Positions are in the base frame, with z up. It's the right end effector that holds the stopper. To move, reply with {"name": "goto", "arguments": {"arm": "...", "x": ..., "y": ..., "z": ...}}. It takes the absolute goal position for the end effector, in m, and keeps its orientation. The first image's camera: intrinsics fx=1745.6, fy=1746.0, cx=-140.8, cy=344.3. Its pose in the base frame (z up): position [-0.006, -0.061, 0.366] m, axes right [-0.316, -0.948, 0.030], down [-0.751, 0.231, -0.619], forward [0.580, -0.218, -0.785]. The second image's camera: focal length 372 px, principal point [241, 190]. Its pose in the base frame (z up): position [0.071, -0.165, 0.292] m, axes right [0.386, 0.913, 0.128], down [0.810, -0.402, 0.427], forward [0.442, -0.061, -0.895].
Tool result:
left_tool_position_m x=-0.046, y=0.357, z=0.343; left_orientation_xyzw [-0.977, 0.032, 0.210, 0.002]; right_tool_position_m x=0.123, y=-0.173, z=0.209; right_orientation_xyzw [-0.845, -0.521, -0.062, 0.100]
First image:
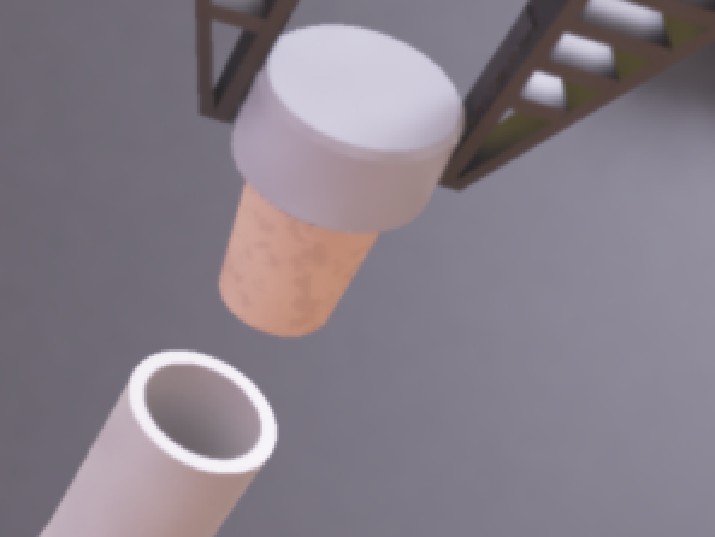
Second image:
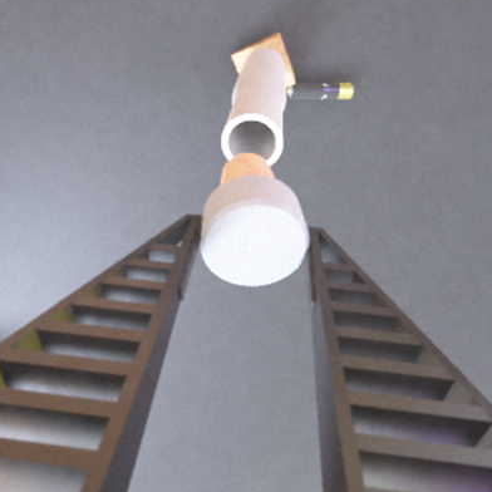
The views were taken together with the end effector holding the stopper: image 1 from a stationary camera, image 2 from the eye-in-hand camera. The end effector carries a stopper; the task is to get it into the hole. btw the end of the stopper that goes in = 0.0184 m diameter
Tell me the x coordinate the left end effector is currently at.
-0.046
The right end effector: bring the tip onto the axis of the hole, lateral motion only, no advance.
{"name": "goto", "arguments": {"arm": "right", "x": 0.123, "y": -0.173, "z": 0.209}}
